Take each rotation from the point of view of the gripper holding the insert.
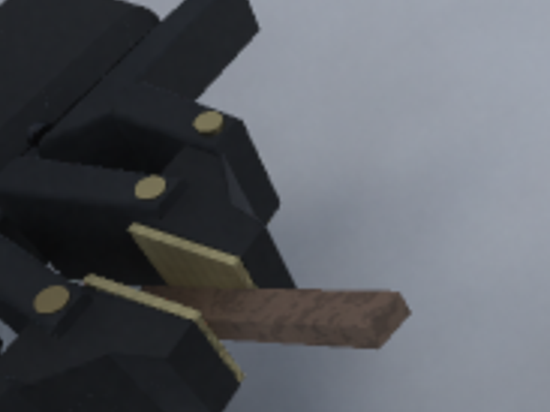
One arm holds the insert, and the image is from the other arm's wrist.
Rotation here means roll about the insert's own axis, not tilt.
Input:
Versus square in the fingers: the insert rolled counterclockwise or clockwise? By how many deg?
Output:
Counterclockwise, 14.9 degrees
